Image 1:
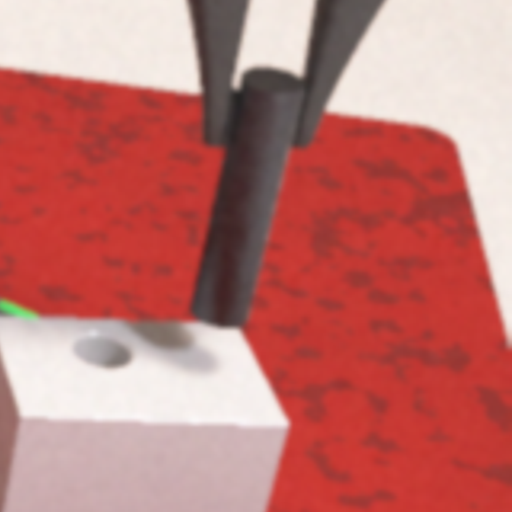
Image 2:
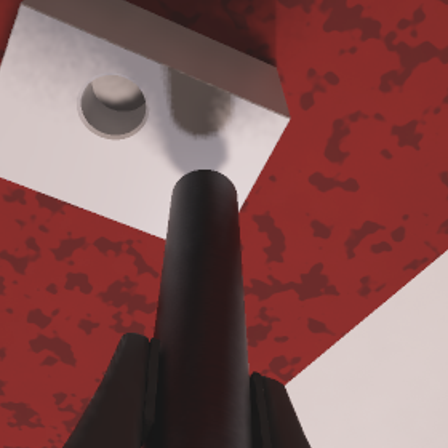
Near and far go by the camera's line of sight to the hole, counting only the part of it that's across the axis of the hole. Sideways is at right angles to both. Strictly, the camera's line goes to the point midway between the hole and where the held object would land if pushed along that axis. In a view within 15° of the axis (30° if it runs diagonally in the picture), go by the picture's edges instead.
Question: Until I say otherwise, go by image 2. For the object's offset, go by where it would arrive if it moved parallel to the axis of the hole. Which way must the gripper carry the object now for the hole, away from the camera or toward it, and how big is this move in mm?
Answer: Toward the camera, 12.6 mm.
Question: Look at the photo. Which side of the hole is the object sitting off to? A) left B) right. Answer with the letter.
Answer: B
